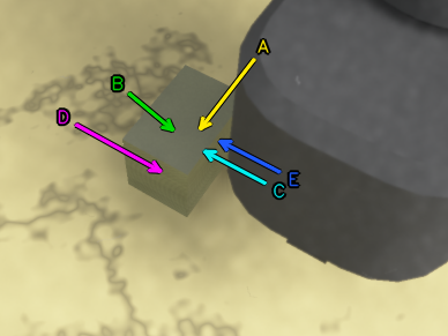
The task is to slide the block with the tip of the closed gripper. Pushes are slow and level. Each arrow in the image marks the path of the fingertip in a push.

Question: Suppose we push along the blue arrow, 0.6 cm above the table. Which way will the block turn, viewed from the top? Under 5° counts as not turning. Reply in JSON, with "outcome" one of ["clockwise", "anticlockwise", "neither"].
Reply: {"outcome": "anticlockwise"}
